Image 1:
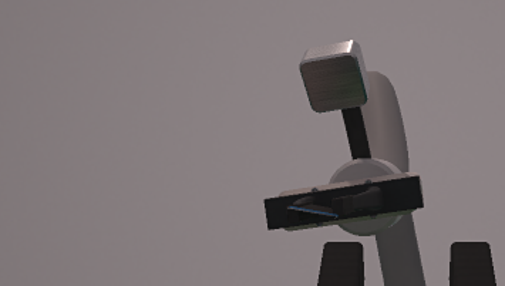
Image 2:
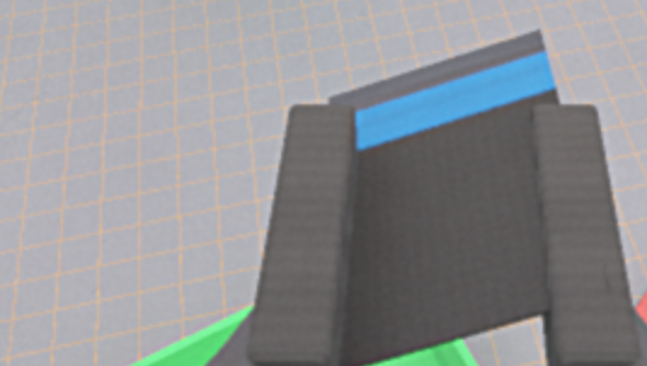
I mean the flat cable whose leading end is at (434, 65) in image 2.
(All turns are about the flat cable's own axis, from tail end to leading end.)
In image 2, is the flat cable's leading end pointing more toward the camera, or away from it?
away

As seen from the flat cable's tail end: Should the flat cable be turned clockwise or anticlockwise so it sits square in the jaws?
clockwise

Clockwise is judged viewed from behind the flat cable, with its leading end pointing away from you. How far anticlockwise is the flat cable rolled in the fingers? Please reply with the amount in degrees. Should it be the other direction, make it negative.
18.8

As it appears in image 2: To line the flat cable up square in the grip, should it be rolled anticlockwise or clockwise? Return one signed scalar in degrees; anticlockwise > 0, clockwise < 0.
-18.8
